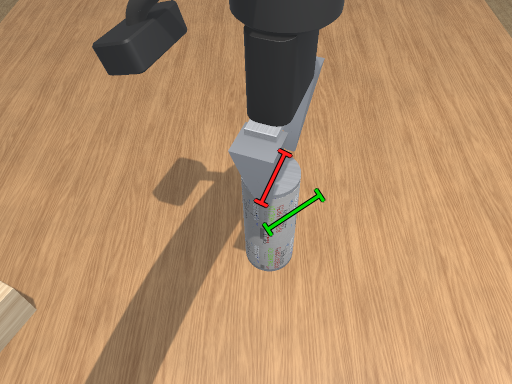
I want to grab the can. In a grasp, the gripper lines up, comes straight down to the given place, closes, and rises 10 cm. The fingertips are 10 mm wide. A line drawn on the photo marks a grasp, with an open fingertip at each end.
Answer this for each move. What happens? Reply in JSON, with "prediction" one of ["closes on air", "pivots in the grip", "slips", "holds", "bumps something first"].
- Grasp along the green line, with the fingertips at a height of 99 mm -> {"prediction": "slips"}
